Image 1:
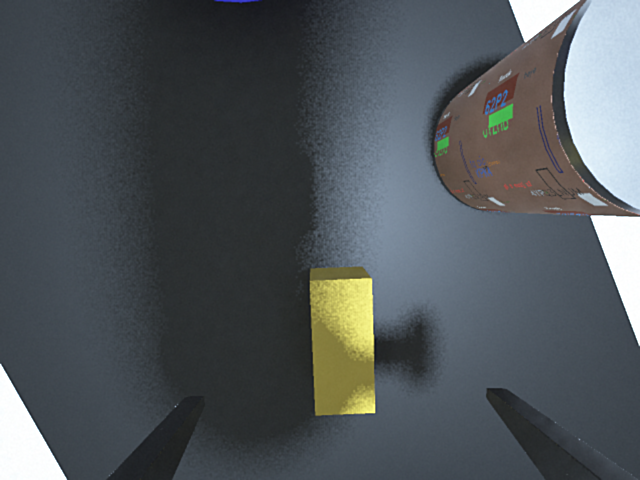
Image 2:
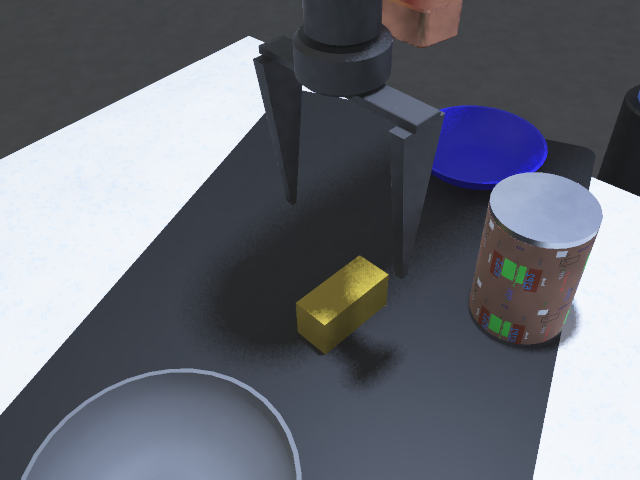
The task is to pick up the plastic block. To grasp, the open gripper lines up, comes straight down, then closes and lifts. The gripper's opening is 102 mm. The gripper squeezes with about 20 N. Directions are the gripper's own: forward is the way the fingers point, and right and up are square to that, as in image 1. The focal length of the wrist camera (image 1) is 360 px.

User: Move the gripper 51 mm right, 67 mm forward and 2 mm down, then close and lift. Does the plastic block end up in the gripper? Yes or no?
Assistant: No

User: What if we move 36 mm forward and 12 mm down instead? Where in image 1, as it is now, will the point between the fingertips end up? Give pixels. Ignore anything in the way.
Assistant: (339, 380)

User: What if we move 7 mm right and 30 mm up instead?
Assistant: (365, 316)
